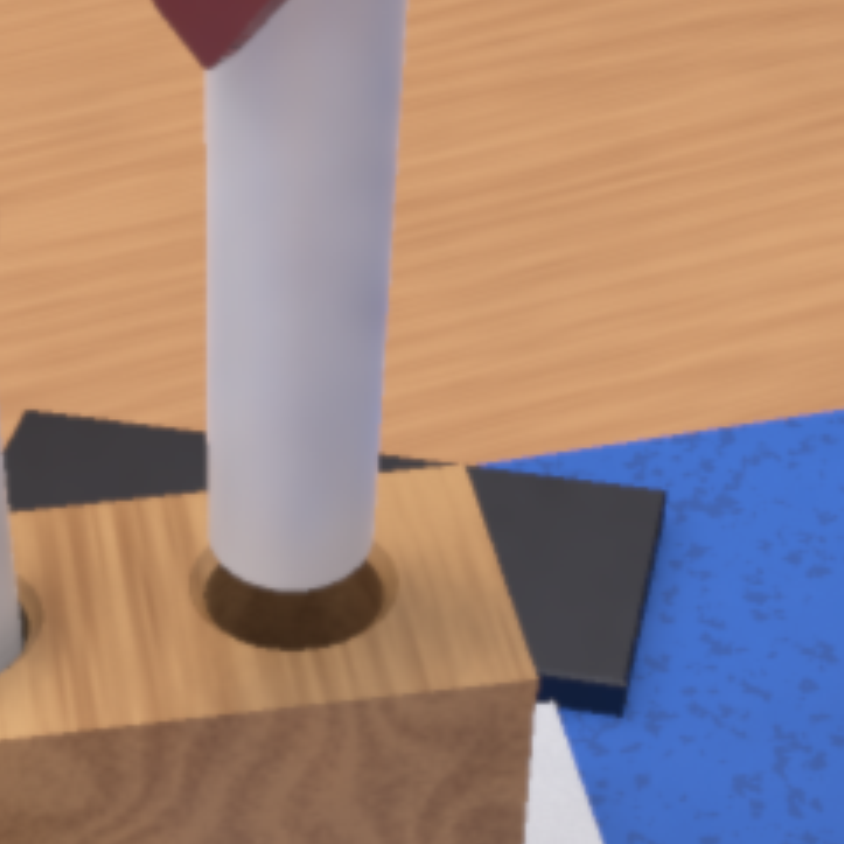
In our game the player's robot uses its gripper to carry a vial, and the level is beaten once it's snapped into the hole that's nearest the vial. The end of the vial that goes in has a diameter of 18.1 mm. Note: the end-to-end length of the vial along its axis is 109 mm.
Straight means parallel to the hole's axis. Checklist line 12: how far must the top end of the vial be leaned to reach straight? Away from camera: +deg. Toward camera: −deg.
6°
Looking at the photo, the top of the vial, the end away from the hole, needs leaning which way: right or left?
left
